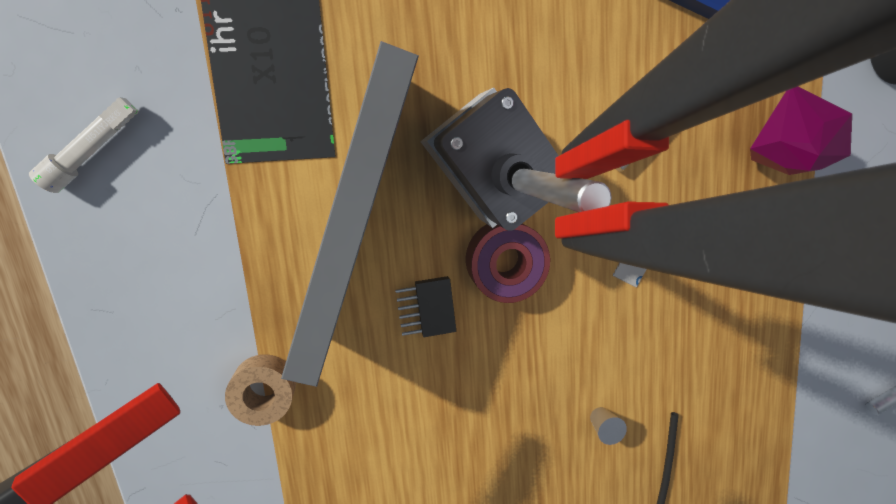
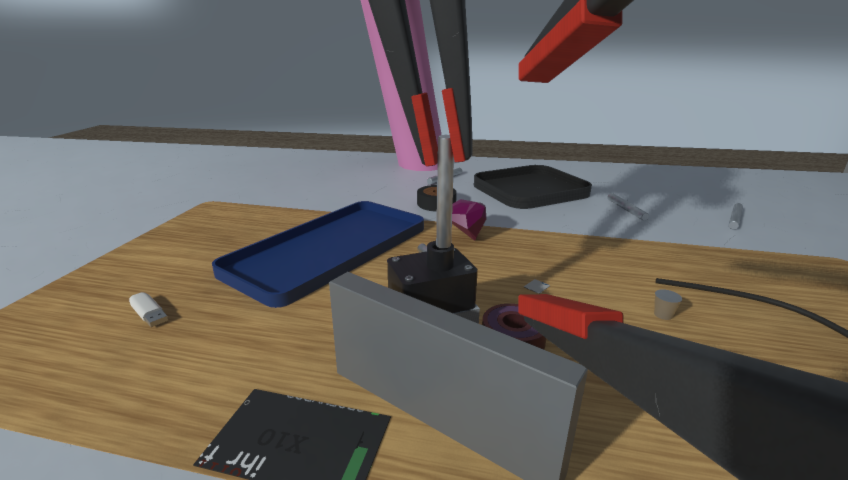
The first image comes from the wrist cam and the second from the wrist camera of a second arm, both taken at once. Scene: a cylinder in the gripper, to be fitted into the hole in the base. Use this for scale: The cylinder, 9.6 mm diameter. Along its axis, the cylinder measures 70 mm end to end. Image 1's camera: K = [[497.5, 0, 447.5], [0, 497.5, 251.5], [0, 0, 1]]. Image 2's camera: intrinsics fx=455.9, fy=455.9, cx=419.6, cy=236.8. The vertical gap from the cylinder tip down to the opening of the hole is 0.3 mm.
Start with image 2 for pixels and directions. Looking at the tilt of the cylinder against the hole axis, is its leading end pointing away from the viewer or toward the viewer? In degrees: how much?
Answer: Away, 1.4°
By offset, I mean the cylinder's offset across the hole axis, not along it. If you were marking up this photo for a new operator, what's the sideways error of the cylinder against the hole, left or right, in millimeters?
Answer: Right, 2 mm
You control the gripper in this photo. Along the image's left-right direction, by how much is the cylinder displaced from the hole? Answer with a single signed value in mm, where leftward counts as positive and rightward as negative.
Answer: -2 mm
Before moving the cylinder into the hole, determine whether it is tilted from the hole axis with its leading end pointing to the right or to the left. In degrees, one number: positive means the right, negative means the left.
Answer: 0.2
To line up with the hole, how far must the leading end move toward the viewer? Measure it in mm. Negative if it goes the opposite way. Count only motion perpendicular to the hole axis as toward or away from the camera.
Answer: 1
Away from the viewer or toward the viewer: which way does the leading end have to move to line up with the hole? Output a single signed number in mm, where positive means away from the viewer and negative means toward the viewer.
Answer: -1
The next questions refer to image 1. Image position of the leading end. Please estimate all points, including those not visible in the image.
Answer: (523, 180)
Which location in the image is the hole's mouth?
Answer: (520, 176)
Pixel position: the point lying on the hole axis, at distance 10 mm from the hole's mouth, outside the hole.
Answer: (528, 177)
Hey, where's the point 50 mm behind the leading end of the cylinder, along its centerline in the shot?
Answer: (568, 192)
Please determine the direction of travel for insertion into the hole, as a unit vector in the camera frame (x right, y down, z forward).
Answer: [-0.16, -0.21, 0.97]
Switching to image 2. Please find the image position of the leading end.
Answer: (443, 245)
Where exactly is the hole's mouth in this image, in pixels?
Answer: (440, 246)
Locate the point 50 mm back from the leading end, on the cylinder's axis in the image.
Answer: (445, 170)
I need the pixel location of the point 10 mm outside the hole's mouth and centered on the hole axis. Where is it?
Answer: (440, 231)
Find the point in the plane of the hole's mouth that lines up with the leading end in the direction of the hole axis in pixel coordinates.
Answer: (443, 245)
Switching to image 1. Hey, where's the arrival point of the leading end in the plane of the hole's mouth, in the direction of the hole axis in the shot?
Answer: (522, 180)
